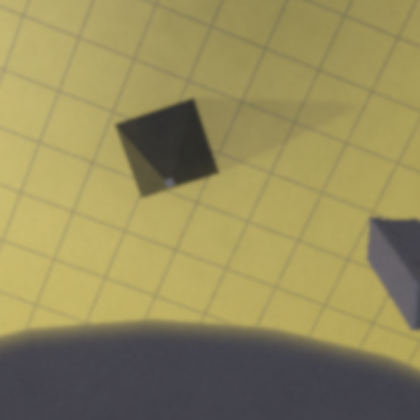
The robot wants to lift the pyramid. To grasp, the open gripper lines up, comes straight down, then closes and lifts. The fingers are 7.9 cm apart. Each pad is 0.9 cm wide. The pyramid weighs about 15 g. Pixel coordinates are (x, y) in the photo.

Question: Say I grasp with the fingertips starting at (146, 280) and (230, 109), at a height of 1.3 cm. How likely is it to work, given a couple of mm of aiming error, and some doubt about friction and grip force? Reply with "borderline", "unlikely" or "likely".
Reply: unlikely
